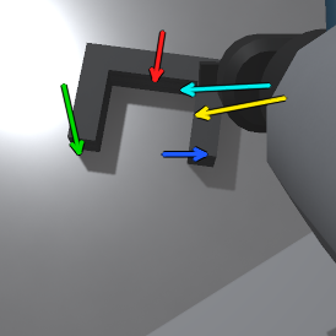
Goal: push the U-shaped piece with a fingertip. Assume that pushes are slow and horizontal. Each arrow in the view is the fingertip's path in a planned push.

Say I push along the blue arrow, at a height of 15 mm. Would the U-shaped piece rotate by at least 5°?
Yes
